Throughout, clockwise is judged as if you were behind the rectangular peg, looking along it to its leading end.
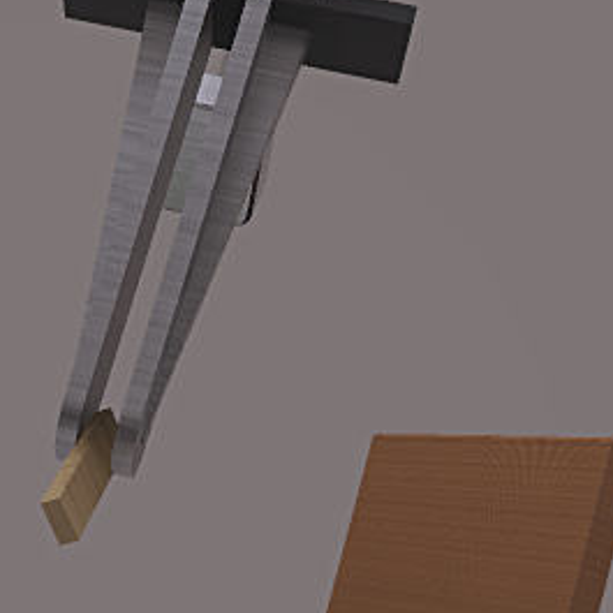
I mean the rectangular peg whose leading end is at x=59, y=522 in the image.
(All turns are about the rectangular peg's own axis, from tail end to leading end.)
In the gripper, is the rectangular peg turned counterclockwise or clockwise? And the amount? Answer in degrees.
clockwise, 32°
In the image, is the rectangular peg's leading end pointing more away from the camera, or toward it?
toward
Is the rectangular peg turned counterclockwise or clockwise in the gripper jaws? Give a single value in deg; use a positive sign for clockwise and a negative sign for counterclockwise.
32
